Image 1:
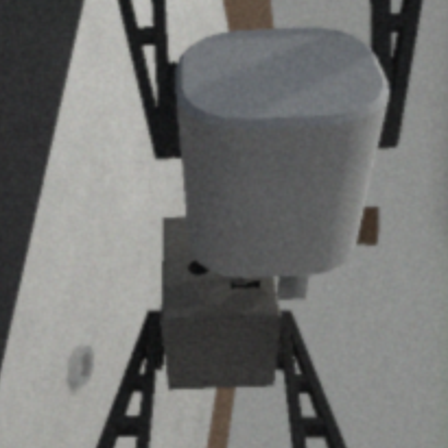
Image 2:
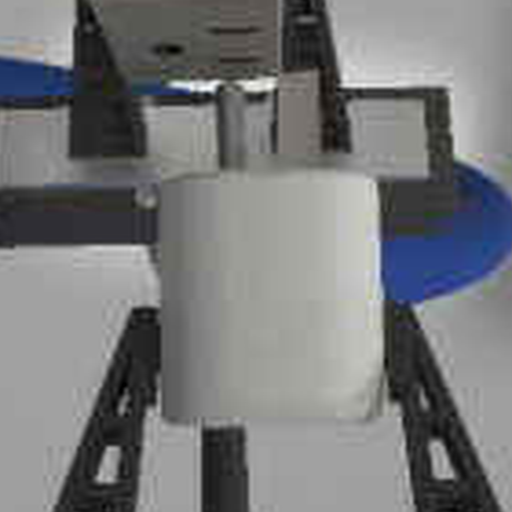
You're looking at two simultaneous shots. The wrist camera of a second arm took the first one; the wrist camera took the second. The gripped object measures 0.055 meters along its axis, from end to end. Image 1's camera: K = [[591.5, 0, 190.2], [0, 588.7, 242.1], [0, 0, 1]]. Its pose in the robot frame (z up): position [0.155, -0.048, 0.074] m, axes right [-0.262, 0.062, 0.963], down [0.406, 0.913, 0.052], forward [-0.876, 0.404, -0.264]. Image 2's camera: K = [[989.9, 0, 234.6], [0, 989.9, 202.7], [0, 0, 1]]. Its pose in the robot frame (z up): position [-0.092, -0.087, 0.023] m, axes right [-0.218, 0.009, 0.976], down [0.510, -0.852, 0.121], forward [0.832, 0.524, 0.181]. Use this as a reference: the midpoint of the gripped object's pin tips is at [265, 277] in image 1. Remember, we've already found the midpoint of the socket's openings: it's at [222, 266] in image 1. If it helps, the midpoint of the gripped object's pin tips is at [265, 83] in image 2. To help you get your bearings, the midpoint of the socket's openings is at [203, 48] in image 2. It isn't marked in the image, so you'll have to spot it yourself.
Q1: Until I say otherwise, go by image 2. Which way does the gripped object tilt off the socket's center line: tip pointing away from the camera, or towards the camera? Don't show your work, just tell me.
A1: Towards
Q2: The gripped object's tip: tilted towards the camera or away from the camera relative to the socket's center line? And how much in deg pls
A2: 3 deg towards
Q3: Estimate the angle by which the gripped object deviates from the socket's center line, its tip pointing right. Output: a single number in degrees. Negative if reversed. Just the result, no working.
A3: +1
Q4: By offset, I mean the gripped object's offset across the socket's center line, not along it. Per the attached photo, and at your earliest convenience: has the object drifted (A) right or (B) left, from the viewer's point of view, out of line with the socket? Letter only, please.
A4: A
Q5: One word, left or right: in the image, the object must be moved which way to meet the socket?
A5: left
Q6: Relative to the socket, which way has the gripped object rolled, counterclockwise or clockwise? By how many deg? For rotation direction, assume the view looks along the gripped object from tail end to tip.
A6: 0 deg
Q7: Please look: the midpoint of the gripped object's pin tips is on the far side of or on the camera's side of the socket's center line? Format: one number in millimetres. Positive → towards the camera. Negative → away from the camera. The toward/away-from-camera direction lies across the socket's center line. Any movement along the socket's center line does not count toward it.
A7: -7.3
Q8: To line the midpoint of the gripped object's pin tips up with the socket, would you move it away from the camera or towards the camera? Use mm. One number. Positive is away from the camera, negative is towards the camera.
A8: -7.3
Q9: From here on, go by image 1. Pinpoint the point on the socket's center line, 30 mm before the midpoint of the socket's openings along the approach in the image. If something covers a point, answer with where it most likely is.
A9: [222, 168]
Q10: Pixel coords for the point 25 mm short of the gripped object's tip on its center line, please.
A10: [270, 199]
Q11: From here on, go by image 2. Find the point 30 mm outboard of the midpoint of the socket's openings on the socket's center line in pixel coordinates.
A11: [208, 233]
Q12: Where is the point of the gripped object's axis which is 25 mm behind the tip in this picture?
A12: [268, 233]
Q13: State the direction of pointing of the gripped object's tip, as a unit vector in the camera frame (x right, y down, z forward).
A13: [-0.02, -0.99, 0.16]
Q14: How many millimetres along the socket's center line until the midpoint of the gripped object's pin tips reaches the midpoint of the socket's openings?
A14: 3.6 mm
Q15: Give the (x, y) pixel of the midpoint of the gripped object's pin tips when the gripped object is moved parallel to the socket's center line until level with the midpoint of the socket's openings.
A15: [265, 62]
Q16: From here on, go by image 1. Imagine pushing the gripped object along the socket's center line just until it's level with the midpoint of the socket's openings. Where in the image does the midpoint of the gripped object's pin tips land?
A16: [264, 287]
